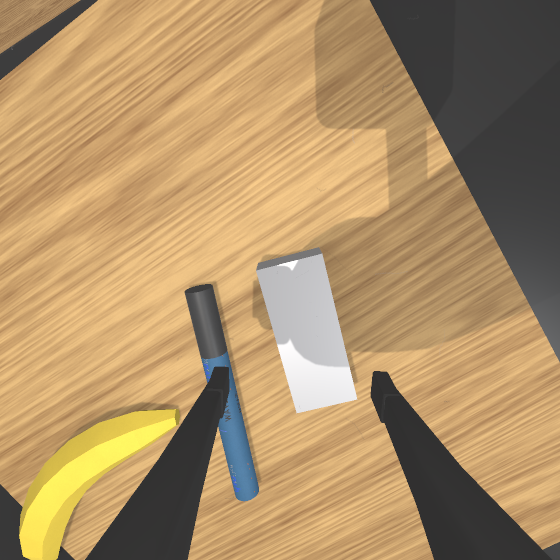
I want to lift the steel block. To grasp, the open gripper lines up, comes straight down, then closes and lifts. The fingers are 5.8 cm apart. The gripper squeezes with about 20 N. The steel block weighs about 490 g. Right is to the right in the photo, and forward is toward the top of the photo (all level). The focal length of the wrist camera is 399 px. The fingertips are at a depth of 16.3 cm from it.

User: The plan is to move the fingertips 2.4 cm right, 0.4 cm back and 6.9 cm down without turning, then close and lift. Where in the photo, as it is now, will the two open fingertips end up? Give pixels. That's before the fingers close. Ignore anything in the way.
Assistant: [286, 326] and [387, 329]

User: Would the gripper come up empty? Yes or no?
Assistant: Yes
